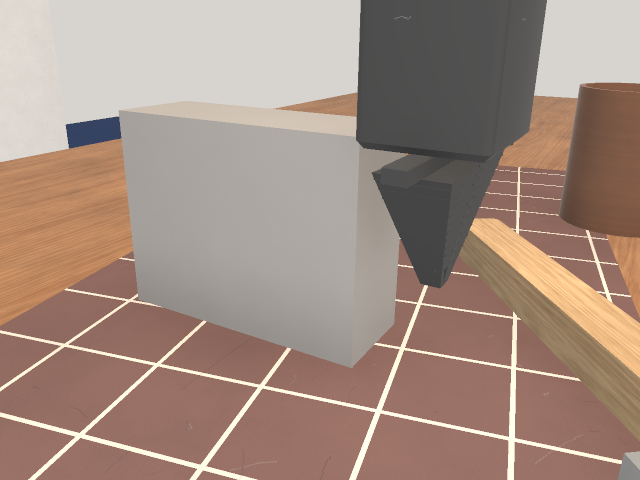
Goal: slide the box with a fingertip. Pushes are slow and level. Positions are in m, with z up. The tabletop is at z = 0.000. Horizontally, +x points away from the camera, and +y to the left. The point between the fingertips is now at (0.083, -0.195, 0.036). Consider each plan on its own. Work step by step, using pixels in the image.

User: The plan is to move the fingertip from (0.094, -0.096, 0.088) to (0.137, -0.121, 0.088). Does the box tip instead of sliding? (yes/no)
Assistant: Center of mass: (259, 219)
Path: (179, 140) to (255, 124)
The push is 0.088 m up, and the edge of the base is 0.022 m past the center of mass.
Tipping takes table friction over about 0.2, and most tables have more.
Answer: yes

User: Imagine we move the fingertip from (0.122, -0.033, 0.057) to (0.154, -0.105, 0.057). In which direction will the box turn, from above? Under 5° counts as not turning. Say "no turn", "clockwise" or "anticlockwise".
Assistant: Center of mass: (259, 219)
Path: (55, 197) to (229, 181)
Looking along the push, its line passes 0.033 m left of the center of mass.
Pushing on the left turns it clockwise.
Answer: clockwise
